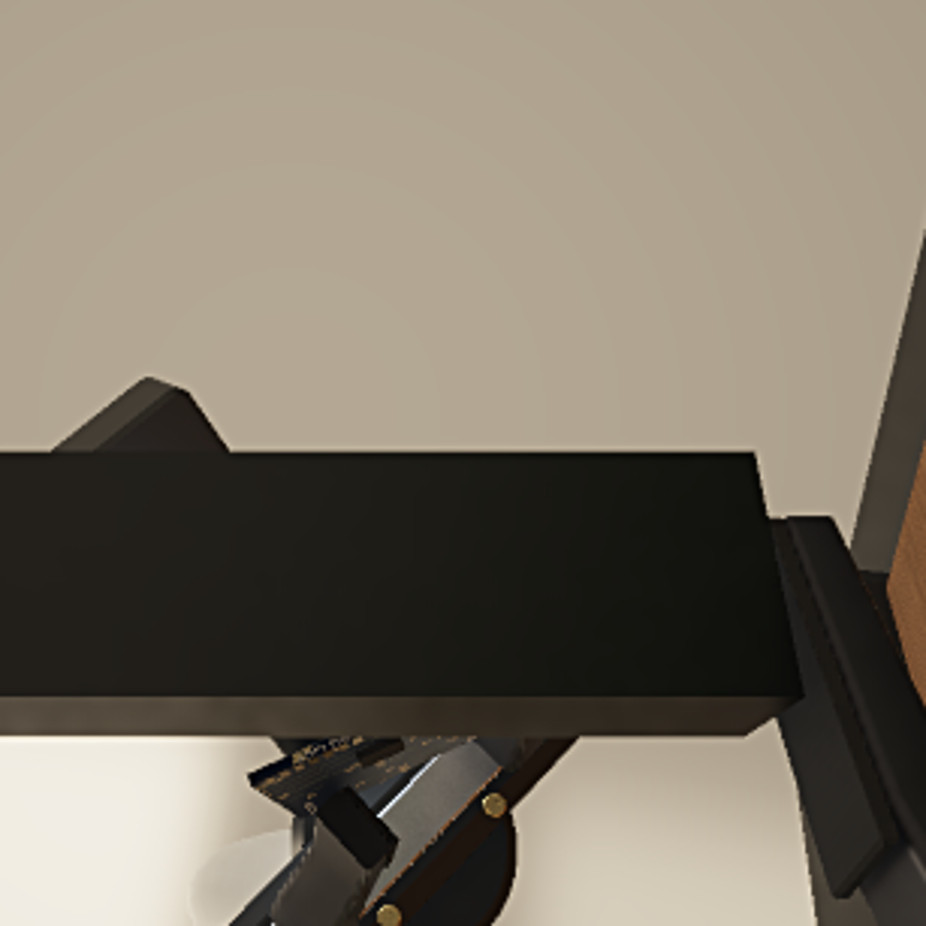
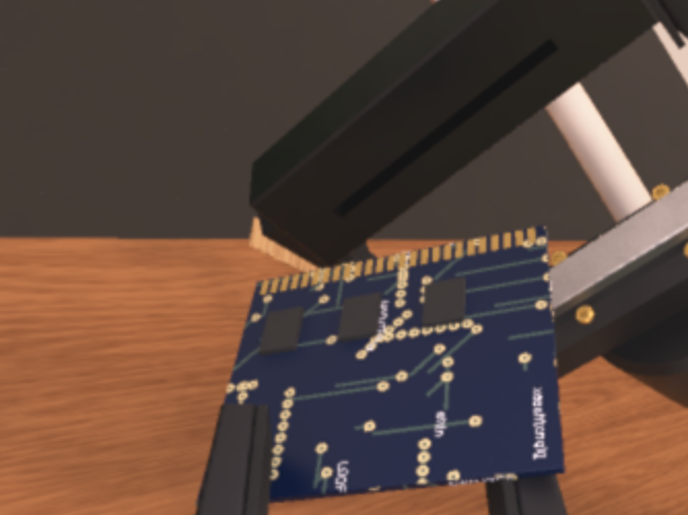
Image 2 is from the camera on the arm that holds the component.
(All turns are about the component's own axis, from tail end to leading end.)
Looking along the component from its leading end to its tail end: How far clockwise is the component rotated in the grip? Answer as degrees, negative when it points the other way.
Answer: 20.9
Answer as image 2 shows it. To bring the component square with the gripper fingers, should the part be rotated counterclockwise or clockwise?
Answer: clockwise
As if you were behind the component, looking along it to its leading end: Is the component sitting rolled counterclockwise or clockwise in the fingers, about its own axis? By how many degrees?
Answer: counterclockwise, 20.9°
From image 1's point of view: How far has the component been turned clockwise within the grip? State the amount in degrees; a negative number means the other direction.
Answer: 20.9
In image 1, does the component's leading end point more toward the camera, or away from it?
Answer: toward
